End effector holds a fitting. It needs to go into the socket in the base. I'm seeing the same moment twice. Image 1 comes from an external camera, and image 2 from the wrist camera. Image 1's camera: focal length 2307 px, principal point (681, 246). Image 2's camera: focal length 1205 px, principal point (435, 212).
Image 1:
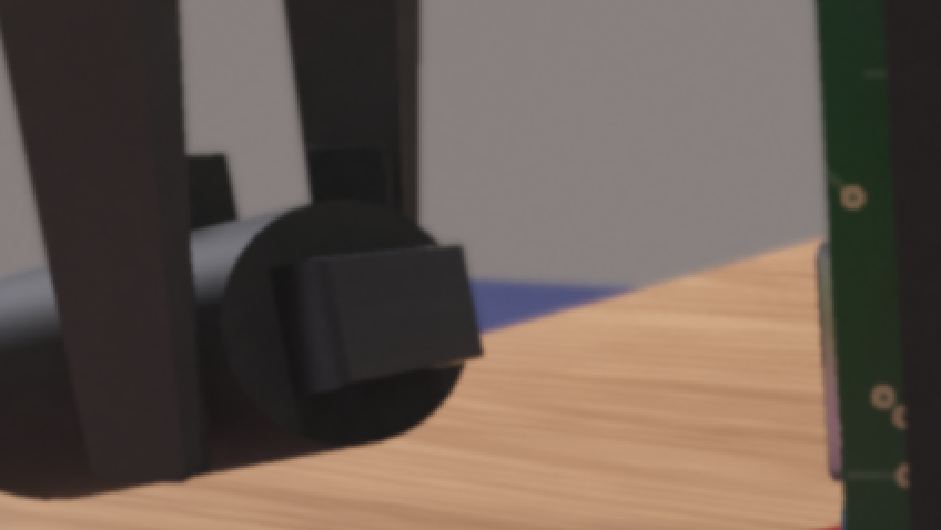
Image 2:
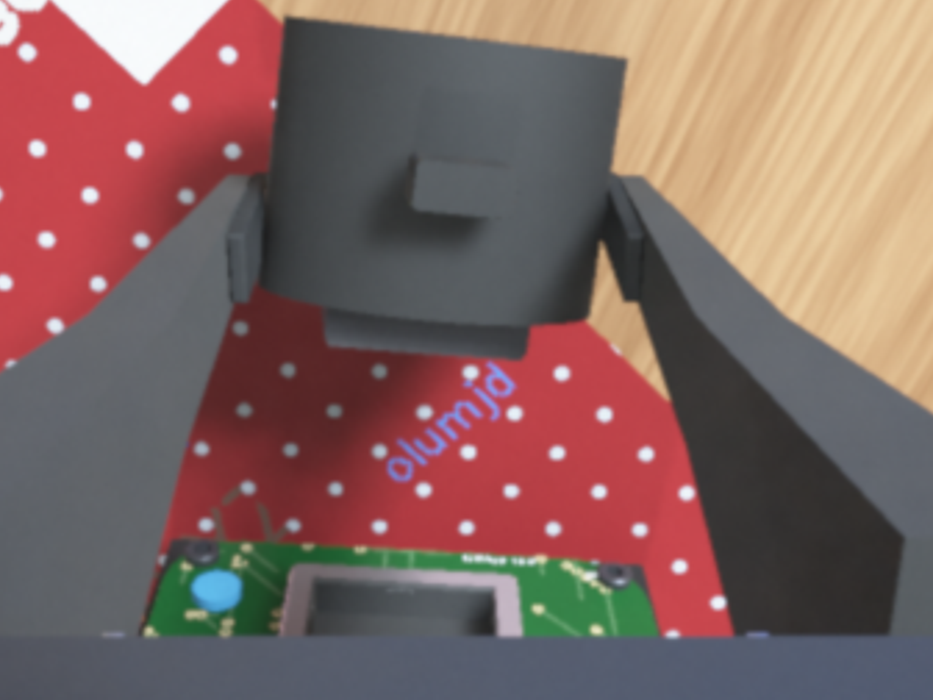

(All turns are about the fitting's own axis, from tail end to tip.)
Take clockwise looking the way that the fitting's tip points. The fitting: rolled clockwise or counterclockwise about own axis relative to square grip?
Counterclockwise
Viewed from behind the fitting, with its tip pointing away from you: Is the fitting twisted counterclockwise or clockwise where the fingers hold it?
Counterclockwise
